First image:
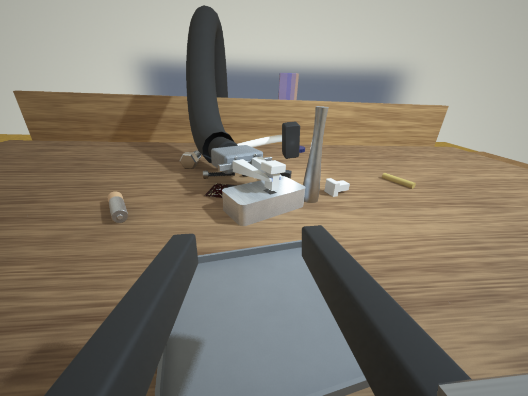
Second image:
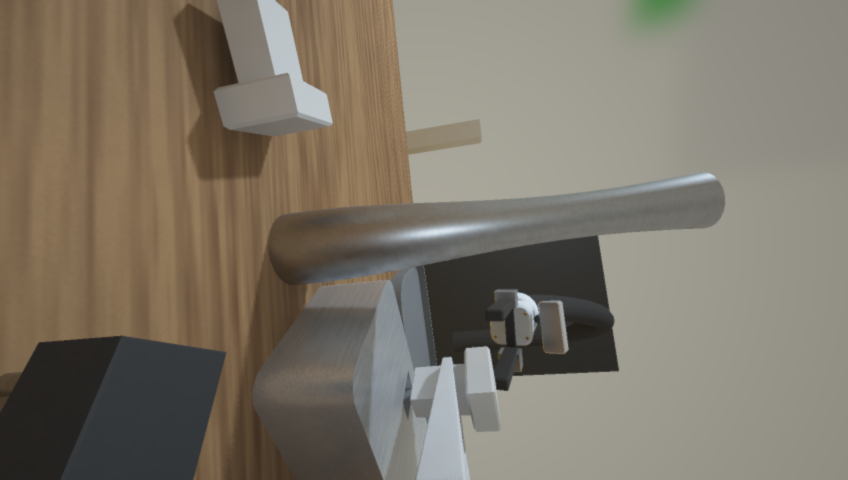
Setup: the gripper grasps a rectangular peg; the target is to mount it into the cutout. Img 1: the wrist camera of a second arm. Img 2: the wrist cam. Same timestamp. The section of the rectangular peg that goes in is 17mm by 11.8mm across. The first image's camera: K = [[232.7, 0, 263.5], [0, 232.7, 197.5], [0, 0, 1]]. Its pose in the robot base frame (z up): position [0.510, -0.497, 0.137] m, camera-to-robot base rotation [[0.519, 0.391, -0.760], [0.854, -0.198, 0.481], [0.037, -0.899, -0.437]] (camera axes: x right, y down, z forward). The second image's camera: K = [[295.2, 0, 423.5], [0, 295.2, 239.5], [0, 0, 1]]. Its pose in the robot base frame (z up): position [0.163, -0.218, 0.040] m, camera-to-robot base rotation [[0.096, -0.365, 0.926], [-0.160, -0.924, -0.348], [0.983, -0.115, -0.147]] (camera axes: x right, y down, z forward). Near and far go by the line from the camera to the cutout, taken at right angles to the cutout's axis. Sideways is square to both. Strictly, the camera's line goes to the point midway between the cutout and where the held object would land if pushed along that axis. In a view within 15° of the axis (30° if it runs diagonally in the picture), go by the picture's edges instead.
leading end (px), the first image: (271, 188)
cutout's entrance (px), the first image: (269, 191)
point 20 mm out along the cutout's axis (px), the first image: (270, 178)
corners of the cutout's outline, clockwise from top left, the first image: (262, 190), (269, 188), (277, 192), (270, 194)
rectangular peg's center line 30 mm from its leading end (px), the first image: (273, 167)
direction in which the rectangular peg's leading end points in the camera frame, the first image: [-0.07, 0.92, 0.40]
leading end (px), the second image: (415, 391)
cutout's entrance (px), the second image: (408, 394)
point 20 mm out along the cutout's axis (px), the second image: (450, 393)
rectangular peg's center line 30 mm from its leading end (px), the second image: (480, 387)
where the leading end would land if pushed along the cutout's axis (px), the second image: (407, 392)
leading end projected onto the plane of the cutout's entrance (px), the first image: (271, 191)
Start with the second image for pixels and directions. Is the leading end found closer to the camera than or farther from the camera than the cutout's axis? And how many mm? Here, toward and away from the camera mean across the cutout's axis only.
closer, 2.0 mm
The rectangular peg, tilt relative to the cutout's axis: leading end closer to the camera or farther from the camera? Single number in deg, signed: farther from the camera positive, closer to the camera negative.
+3.0
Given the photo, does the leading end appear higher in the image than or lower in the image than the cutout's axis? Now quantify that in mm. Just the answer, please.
higher, 1.2 mm
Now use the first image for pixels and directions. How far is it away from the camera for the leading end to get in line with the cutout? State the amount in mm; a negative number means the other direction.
-1.6
